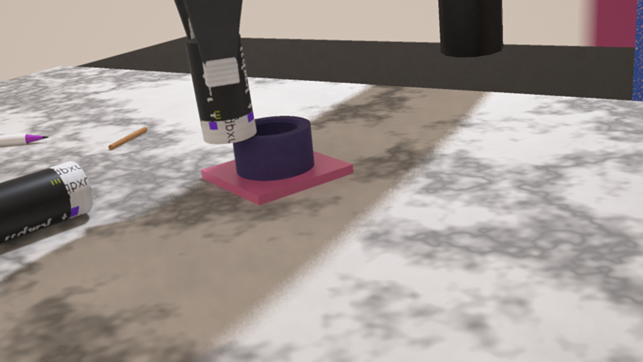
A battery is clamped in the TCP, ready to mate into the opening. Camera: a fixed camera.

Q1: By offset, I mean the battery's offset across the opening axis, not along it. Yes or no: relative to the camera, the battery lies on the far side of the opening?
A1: No

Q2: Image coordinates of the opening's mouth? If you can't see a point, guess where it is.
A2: [270, 126]

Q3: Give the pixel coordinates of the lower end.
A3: [230, 135]

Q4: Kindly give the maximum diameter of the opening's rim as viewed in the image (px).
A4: 53

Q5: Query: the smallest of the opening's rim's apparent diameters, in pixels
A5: 14

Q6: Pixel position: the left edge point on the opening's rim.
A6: [244, 129]

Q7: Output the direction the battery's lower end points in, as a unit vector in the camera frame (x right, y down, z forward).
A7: [0.13, 0.93, 0.35]

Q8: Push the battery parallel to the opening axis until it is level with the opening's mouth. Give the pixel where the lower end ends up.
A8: [230, 139]
